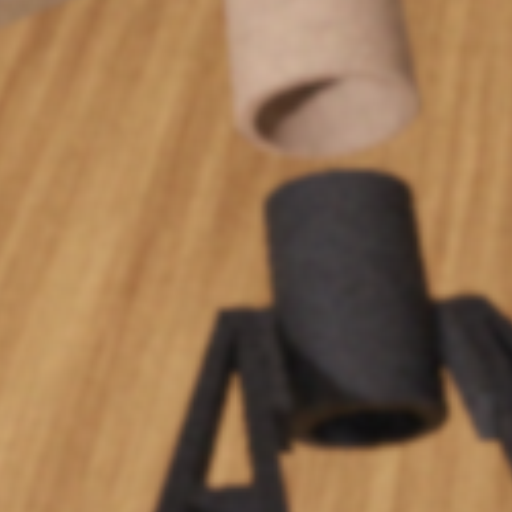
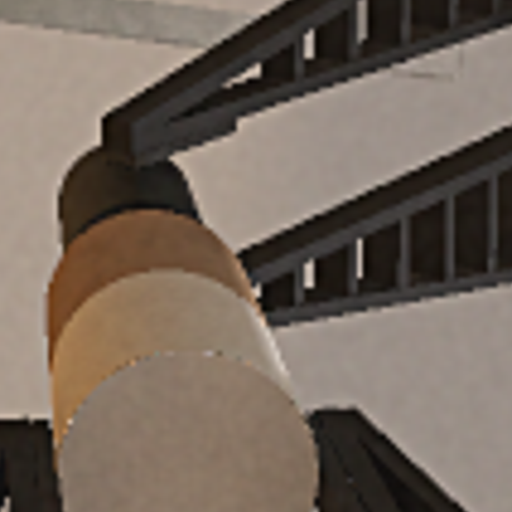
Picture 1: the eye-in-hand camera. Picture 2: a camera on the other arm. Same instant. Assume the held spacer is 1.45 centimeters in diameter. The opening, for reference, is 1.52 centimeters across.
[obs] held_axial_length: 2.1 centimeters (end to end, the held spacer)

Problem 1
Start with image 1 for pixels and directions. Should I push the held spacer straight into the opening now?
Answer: Yes. It's lined up and straight, so push it straight in.
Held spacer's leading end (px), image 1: x=337, y=202
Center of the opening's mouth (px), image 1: x=328, y=117
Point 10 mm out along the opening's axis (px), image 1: x=341, y=210
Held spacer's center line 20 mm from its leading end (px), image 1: x=365, y=416
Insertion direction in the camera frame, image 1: [-0.05, -0.79, 0.61]
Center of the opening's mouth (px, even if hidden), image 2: x=148, y=308
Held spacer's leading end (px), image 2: x=140, y=274
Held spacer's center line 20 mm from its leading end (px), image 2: x=125, y=207
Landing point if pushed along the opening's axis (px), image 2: x=149, y=311
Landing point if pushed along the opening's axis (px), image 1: x=326, y=116
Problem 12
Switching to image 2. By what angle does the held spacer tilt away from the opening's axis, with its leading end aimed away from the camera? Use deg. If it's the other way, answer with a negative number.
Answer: 0
